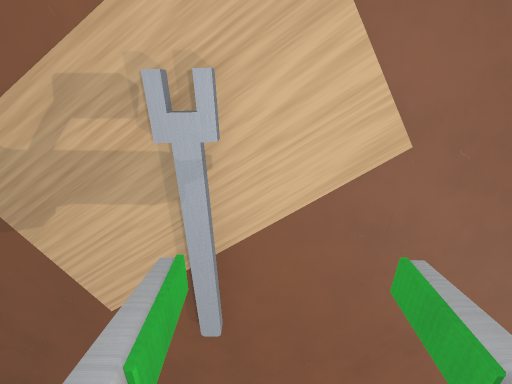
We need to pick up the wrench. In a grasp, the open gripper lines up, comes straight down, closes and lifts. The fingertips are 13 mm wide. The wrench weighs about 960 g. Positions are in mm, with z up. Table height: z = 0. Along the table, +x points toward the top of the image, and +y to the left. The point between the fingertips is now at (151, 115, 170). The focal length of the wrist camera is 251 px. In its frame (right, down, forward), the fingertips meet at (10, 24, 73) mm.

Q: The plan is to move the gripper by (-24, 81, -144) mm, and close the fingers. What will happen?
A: The fingers miss it, and close on air.

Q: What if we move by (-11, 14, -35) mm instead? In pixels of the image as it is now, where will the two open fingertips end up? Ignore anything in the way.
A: (177, 235) and (315, 237)

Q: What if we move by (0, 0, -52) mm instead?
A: (214, 197) and (340, 199)

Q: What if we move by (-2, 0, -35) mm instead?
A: (208, 218) and (351, 220)
